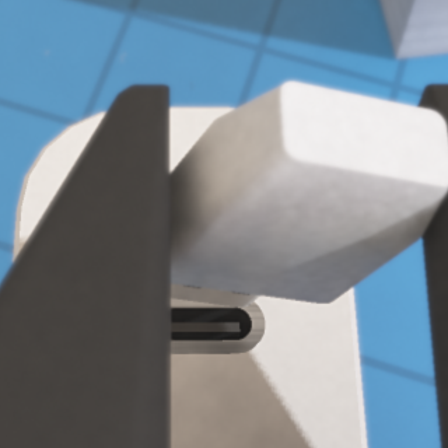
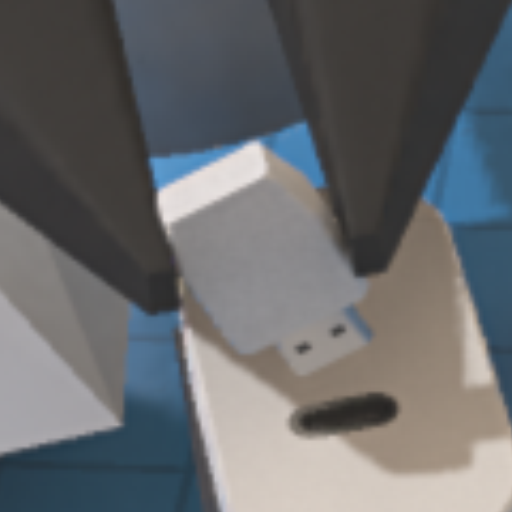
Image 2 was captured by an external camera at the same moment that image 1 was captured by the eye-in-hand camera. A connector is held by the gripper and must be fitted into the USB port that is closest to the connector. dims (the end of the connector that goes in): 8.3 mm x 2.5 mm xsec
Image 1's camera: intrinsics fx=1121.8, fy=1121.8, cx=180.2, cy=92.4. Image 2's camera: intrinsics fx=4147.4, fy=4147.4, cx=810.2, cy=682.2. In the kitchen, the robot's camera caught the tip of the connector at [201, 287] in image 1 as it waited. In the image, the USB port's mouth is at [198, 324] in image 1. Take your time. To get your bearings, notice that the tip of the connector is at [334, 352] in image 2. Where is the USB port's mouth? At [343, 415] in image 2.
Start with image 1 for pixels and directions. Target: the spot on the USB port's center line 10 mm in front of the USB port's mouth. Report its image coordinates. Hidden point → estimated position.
[200, 277]
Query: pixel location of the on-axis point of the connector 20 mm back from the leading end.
[330, 168]
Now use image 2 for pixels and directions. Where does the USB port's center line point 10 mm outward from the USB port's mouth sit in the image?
[333, 336]
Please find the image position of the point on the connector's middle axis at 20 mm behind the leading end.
[235, 215]
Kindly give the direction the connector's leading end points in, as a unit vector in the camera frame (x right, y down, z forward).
[0.36, 0.56, 0.74]
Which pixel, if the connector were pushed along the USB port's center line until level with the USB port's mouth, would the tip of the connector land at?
[342, 416]
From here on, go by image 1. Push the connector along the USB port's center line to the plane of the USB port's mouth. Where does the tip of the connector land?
[199, 323]
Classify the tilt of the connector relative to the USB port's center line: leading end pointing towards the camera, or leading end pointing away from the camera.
towards
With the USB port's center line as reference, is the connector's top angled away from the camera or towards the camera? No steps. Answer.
away
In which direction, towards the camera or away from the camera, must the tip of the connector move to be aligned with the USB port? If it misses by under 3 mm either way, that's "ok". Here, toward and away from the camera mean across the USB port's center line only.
ok
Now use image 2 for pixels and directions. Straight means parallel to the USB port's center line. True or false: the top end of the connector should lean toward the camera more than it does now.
False
